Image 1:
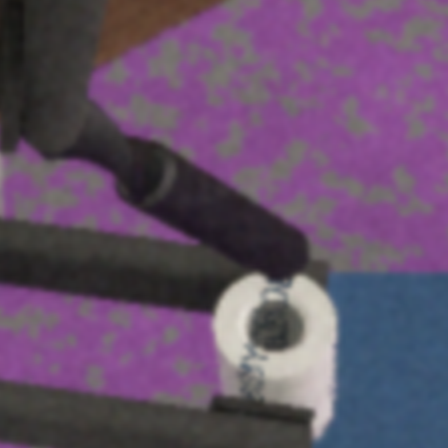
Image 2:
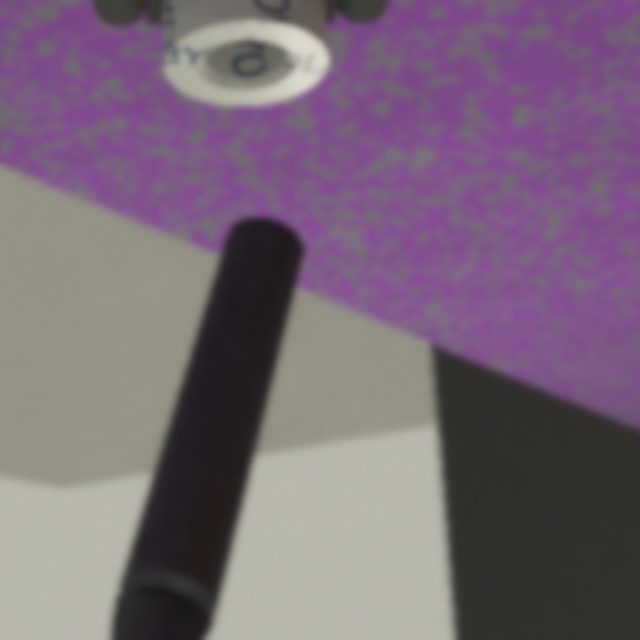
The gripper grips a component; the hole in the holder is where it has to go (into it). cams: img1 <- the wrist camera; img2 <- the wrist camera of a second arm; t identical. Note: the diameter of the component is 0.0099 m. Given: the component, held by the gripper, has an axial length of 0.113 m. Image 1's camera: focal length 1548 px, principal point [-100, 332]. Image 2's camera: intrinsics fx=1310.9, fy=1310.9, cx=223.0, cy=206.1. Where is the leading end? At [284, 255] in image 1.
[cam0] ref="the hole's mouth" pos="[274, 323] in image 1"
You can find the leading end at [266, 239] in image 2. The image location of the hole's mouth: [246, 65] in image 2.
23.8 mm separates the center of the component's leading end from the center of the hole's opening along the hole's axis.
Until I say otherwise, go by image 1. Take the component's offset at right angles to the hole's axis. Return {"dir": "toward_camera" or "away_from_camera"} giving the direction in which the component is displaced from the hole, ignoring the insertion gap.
{"dir": "away_from_camera"}
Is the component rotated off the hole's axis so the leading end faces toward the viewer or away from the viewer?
Away
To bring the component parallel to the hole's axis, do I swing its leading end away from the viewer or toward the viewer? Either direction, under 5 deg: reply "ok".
Toward
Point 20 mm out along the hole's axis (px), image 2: [252, 205]
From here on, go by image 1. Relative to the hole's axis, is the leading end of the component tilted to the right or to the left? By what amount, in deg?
Right, 23 deg
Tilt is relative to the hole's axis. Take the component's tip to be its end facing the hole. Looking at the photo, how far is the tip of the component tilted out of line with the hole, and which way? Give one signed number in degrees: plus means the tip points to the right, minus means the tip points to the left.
23°
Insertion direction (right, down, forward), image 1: [0.23, 0.42, 0.88]
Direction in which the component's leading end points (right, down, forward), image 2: [0.22, -0.68, 0.70]
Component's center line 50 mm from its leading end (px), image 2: [167, 601]
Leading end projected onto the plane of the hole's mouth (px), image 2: [258, 72]
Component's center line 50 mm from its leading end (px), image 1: [142, 173]
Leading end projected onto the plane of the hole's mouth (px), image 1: [286, 316]
